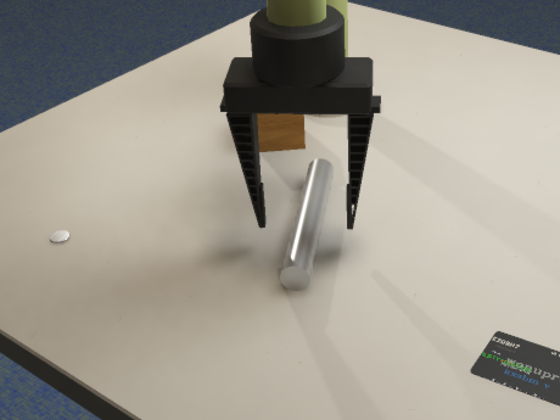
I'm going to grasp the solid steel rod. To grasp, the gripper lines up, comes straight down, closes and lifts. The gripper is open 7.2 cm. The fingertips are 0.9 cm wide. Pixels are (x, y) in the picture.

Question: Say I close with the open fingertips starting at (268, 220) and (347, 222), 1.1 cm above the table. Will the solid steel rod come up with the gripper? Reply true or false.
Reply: true
